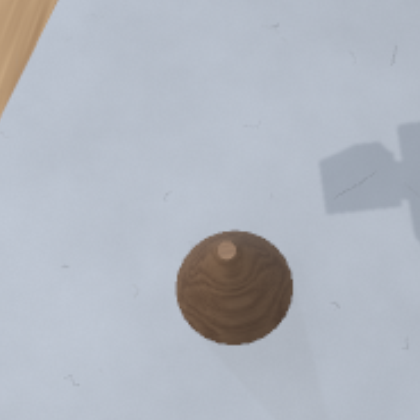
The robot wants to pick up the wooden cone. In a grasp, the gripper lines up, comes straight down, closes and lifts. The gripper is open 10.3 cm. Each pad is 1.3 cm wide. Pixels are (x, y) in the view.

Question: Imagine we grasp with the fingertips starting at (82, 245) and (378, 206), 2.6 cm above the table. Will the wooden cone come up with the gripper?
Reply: No
